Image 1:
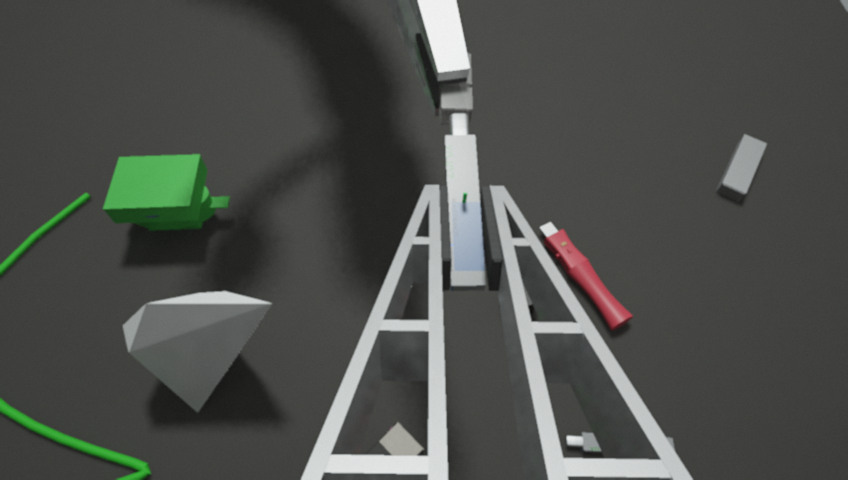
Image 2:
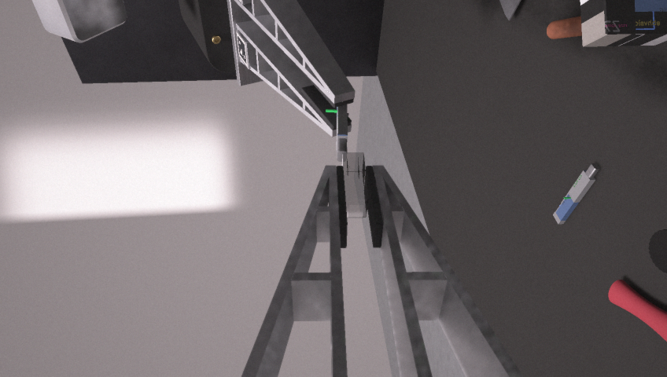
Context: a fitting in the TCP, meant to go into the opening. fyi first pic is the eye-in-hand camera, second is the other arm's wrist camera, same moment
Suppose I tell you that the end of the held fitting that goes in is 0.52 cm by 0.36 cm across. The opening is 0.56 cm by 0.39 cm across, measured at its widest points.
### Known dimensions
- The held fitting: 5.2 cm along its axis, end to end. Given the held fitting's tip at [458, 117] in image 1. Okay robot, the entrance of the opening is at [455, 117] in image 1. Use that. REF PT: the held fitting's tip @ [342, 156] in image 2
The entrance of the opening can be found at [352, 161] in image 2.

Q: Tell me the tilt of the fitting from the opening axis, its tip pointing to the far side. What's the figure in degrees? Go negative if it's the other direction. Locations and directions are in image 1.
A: -2

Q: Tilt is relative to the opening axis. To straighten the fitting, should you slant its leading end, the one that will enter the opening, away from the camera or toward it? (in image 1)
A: away

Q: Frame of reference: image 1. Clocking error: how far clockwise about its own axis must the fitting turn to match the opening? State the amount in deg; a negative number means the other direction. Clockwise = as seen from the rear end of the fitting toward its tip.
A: 2

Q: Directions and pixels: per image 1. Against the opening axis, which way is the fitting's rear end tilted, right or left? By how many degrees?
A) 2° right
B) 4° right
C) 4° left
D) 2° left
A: A

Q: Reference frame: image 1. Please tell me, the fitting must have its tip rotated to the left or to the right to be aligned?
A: To the right.

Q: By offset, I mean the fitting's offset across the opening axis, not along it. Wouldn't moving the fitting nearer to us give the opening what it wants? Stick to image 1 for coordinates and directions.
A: No

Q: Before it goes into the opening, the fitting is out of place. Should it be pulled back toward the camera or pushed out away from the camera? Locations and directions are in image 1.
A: Pushed out

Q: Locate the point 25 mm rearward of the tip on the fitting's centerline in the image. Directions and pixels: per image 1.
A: [462, 192]

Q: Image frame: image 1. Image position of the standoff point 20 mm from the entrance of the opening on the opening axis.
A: [456, 173]

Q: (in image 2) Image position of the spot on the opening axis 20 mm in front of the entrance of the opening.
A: [350, 126]

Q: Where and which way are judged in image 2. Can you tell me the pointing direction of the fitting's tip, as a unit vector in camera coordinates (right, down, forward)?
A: [-0.01, 0.70, -0.72]

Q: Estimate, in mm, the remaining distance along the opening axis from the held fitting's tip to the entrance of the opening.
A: 3 mm

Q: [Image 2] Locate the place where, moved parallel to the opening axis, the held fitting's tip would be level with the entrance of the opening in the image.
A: [342, 161]

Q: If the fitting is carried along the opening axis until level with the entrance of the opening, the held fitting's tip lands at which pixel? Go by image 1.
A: [458, 109]
